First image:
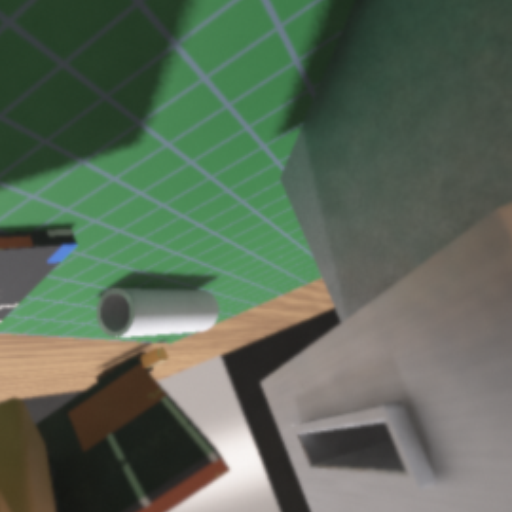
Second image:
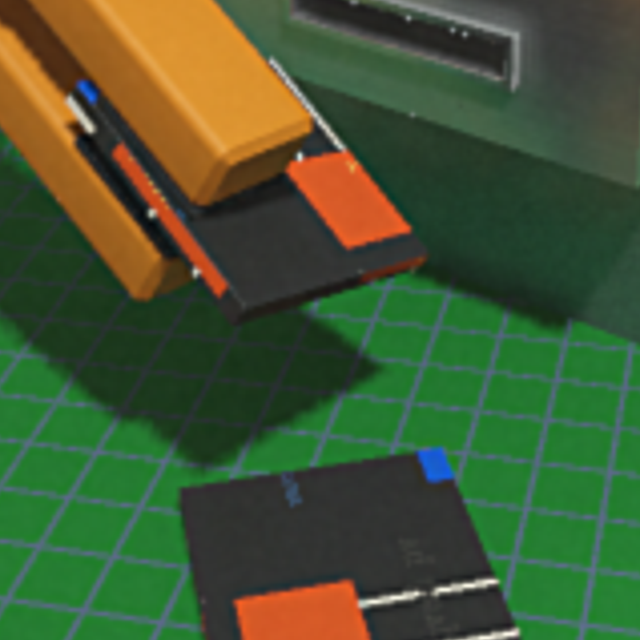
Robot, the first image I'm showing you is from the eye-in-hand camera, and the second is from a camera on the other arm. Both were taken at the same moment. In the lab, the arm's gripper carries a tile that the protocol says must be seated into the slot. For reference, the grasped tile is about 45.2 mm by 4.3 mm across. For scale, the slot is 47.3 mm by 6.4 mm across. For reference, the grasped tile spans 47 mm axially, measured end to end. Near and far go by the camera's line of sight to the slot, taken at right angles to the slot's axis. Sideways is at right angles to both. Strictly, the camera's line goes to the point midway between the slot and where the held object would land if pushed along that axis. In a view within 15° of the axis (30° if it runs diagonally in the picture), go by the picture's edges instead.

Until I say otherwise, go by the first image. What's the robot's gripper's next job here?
Swing the tile's rear end 15.6° toward the top of the picture, pivoting on its leading end. Turn it 31.9° counterclockwise, as seen from its rear end. Shift the tile 15.8 mm toward the bottom of the picture and 5.6 mm to the near side. Then push it straight in.
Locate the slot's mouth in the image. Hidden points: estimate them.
(338,449)
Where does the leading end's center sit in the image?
(173,401)
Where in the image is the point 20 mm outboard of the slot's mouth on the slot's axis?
(214,487)
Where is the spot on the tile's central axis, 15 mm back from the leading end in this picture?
(103,448)
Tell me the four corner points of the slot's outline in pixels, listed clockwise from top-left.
(297,434), (384,422), (406,473), (309,465)
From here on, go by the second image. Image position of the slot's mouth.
(392,30)
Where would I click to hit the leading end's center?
(343,162)
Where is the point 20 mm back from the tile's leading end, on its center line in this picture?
(269,177)
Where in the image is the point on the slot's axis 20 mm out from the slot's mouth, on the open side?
(321,67)
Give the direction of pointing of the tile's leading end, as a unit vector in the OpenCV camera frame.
[0.57, -0.11, 0.82]
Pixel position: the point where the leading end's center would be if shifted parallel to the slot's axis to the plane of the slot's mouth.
(417,117)
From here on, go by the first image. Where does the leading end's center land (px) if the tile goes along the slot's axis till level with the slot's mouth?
(292,361)
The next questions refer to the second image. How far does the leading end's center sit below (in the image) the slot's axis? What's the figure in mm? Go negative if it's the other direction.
15.9
